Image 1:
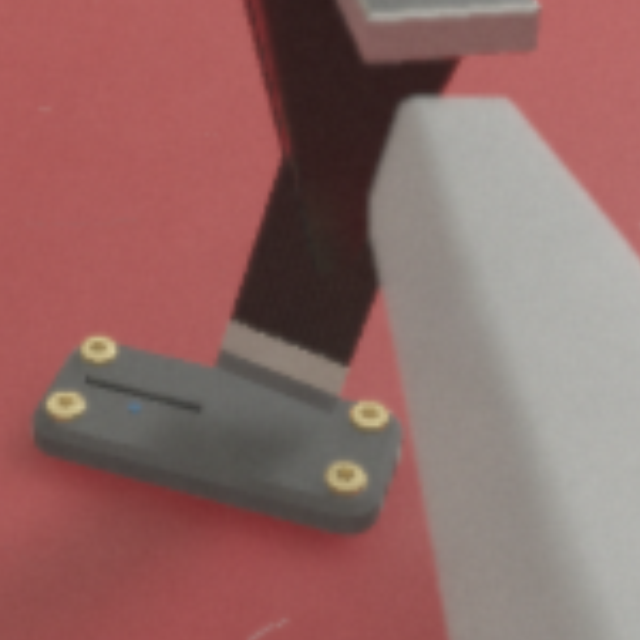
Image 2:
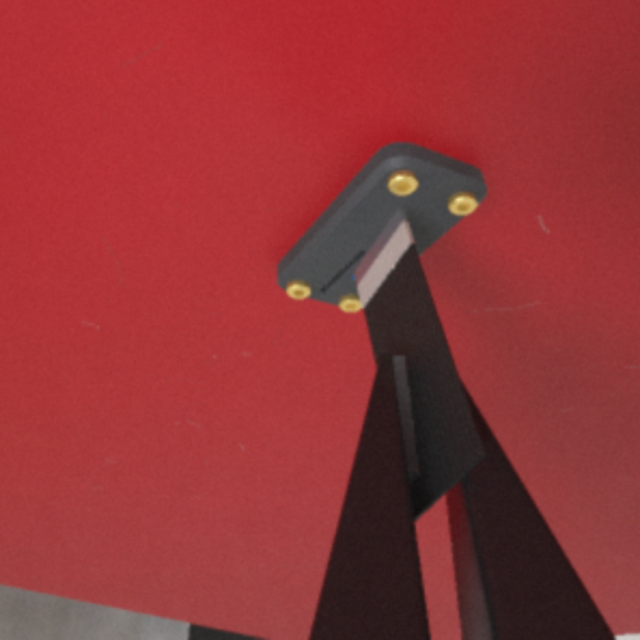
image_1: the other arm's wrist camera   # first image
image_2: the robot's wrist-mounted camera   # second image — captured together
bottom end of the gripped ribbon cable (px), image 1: (273, 388)
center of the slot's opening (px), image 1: (142, 393)
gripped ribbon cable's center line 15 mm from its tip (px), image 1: (297, 319)
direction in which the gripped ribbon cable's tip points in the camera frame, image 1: [-0.16, 0.81, 0.57]
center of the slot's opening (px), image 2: (342, 273)
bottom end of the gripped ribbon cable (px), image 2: (377, 241)
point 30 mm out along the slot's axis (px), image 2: (349, 400)
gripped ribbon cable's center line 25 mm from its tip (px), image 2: (405, 339)
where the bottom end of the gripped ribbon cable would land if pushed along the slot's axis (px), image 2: (375, 223)
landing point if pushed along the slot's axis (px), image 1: (272, 411)

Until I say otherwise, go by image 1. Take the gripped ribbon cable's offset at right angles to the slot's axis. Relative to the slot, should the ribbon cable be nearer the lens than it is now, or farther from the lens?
Farther

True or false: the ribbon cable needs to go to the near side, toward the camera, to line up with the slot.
False

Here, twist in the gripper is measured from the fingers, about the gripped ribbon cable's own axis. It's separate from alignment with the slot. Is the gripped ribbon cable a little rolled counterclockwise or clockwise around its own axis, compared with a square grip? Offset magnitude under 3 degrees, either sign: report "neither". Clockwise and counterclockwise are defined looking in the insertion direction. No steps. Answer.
clockwise

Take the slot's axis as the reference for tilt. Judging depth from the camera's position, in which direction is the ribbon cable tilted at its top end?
Toward the camera's position

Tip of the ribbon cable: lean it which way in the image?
Right

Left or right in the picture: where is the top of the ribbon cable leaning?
Right

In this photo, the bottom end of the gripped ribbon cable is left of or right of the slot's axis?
right

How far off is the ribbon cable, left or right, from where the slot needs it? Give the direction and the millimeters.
20.7 mm right
